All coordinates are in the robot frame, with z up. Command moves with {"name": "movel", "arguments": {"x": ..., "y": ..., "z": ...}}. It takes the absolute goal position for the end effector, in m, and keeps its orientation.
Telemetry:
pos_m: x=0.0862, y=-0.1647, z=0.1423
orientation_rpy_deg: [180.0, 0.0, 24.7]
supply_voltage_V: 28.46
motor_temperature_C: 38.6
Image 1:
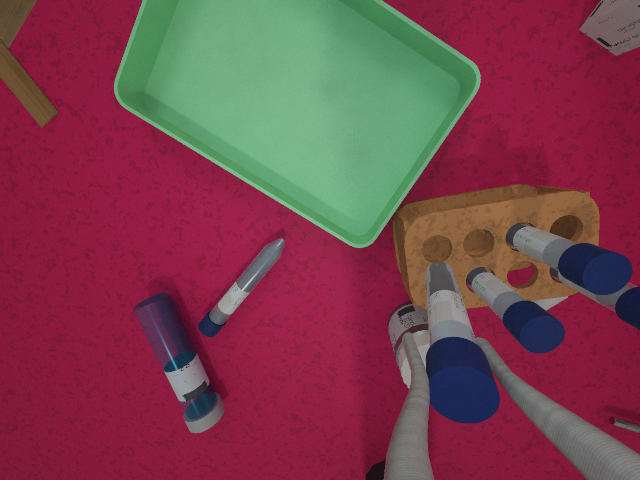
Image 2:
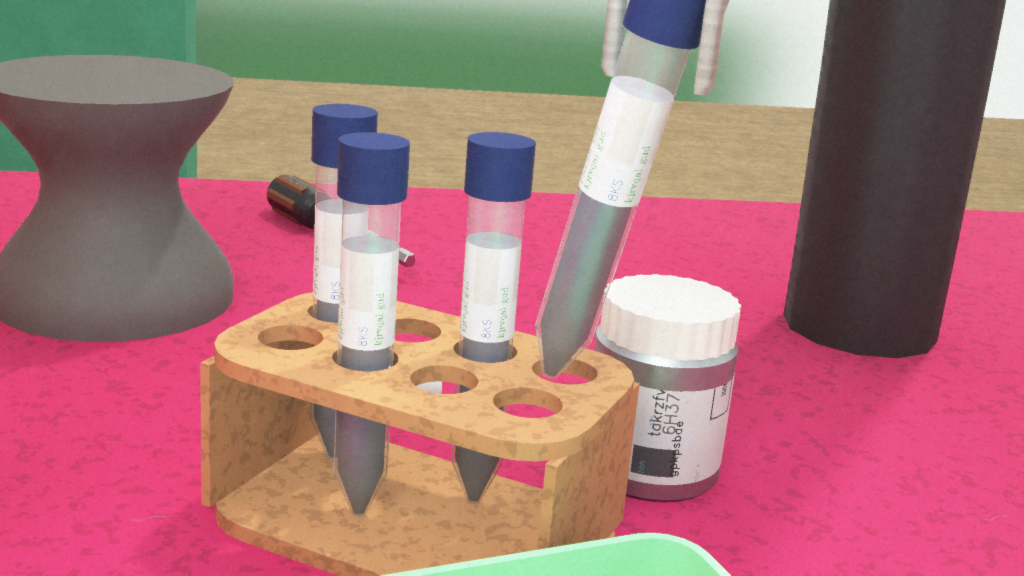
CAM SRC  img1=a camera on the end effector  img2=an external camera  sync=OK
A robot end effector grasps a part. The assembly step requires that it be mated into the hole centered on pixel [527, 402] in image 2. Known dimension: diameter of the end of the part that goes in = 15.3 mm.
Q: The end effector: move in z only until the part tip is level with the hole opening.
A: {"name": "movel", "arguments": {"x": 0.0862, "y": -0.1647, "z": 0.1378}}
